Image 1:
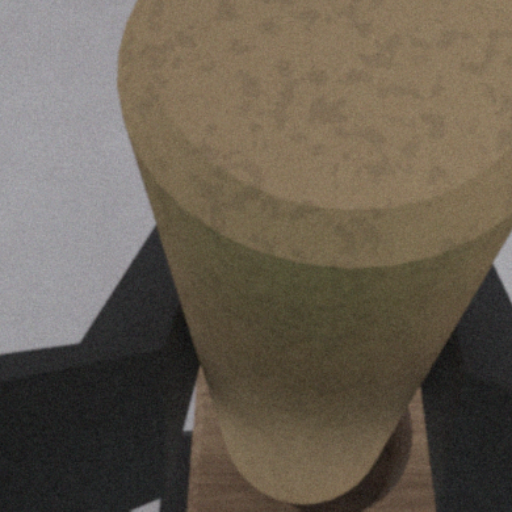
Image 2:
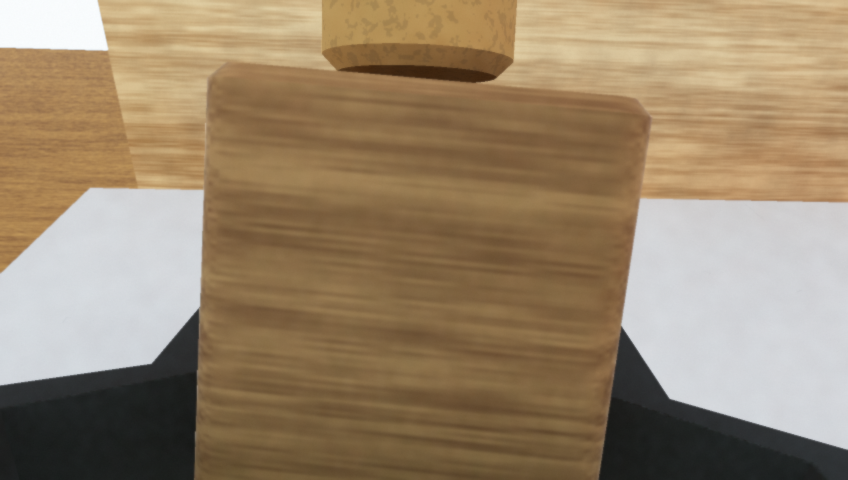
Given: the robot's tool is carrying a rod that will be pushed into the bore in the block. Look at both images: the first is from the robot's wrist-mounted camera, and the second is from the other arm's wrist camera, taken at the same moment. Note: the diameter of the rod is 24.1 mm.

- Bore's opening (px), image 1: (331, 428)
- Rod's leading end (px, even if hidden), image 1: (303, 420)
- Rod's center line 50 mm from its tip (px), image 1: (317, 305)
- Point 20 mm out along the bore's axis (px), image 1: (347, 396)
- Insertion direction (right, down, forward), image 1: [-0.10, 0.46, 0.88]
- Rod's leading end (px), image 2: (417, 75)
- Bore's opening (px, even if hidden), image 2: (449, 101)
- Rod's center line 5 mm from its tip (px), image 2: (418, 34)
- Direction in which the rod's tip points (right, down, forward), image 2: [-0.04, 0.99, 0.15]
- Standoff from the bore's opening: 0.29 cm
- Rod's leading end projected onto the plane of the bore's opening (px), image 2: (415, 98)
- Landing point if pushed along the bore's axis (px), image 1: (302, 424)

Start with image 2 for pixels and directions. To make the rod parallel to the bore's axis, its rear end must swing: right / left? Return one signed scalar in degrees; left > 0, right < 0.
-3

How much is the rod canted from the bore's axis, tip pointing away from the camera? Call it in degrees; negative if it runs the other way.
0

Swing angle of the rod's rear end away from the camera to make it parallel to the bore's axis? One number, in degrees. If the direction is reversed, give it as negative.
0

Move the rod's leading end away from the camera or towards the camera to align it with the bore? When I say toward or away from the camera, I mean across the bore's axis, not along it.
Towards

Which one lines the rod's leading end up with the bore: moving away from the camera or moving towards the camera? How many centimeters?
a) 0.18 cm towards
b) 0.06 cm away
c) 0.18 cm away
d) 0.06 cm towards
d

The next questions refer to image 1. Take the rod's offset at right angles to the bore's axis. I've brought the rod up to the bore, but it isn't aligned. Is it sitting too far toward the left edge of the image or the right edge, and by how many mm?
The left edge, 4.4 mm

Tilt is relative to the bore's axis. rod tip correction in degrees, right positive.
-3

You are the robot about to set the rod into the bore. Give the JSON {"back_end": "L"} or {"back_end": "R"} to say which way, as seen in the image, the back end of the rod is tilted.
{"back_end": "L"}
